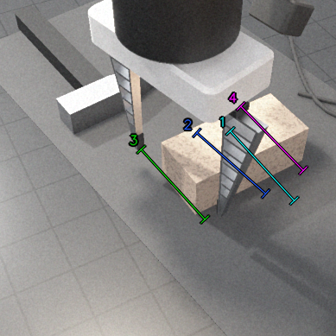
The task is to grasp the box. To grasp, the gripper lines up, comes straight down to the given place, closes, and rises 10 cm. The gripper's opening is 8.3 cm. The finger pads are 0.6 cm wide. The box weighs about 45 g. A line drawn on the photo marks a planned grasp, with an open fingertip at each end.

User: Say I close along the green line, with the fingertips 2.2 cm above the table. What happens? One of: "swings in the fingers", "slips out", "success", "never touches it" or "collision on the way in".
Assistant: never touches it
